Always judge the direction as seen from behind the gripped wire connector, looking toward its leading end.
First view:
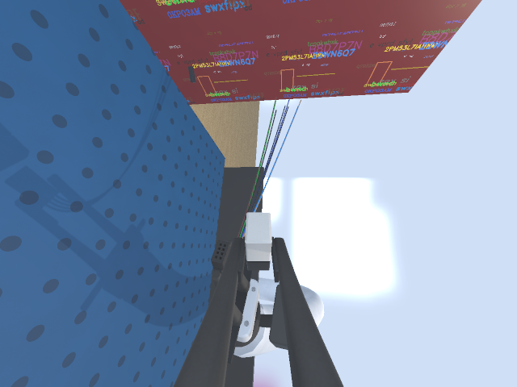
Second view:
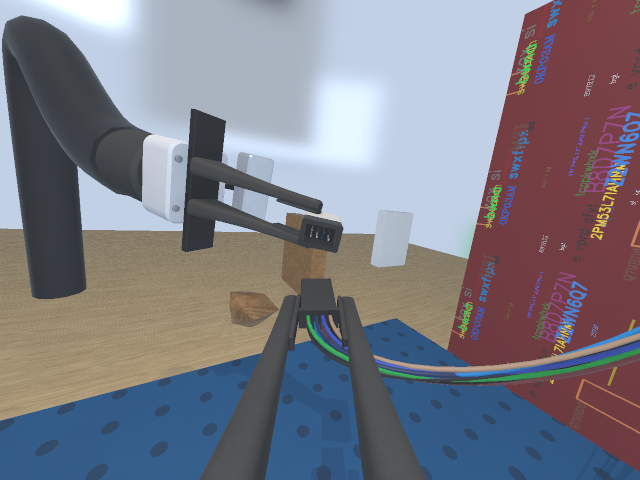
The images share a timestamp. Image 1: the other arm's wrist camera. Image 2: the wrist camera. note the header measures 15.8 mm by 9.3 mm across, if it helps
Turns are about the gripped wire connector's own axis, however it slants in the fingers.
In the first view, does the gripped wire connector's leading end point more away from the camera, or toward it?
Toward
